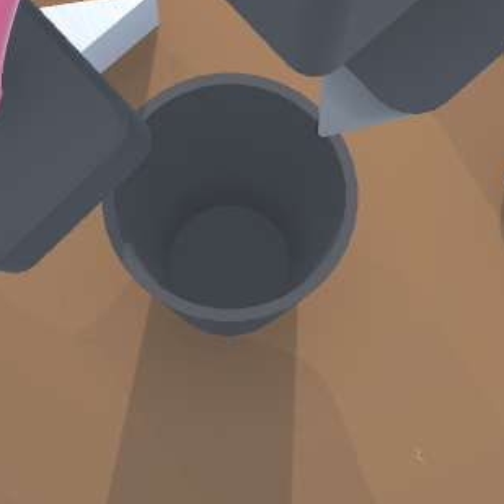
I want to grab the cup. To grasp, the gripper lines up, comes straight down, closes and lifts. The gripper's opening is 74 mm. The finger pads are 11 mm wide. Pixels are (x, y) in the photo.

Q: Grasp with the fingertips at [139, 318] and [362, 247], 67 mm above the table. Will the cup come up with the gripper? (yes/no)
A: yes
